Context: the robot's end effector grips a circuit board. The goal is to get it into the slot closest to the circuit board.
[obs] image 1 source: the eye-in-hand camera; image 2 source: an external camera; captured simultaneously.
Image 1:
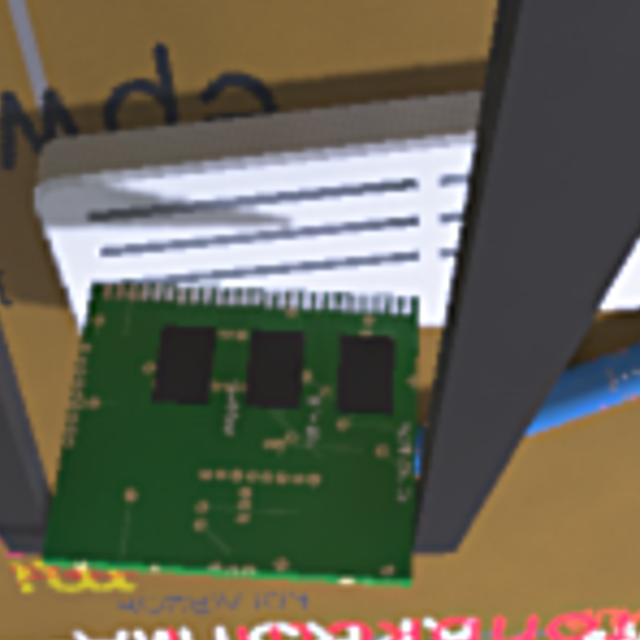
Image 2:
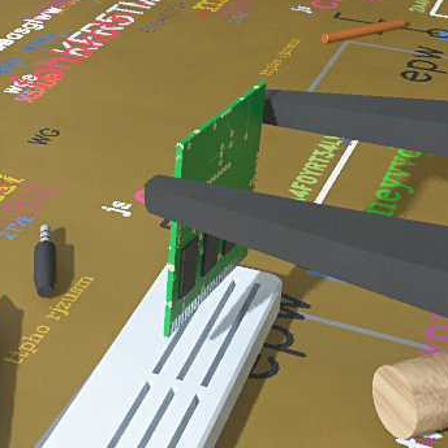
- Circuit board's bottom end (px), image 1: [255, 291]
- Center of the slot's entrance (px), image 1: [255, 237]
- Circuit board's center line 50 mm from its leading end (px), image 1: [228, 548]
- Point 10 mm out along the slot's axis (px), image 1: [254, 281]
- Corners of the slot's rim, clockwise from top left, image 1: [97, 247], [416, 215], [417, 226], [100, 257]
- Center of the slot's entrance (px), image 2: [209, 325]
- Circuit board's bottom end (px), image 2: [208, 293]
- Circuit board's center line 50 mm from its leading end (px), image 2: [223, 126]
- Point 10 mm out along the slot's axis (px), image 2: [211, 296]
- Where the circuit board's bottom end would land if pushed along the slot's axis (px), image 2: [205, 324]
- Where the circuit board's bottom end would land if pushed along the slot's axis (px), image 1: [256, 243]
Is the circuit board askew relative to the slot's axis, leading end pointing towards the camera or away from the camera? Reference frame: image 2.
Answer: Towards
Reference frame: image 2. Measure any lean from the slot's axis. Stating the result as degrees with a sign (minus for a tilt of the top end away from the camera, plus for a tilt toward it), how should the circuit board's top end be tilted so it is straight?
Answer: +3°
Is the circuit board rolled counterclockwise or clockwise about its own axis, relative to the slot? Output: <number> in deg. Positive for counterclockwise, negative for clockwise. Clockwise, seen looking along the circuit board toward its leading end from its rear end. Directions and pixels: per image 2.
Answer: -7
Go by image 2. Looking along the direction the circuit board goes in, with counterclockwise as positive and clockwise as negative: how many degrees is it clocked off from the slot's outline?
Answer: -7°
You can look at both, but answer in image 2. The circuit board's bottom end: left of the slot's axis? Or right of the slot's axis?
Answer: Left
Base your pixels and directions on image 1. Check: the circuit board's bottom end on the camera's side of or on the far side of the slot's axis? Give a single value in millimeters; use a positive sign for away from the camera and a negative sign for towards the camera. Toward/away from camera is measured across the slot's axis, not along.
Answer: 1.2
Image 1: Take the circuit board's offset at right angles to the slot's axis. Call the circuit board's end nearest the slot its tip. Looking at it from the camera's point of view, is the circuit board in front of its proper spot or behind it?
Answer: behind
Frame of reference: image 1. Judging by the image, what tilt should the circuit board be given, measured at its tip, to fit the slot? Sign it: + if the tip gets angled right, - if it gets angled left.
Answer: -3°
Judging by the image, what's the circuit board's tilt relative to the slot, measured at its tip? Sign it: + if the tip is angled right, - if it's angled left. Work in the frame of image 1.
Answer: 3°
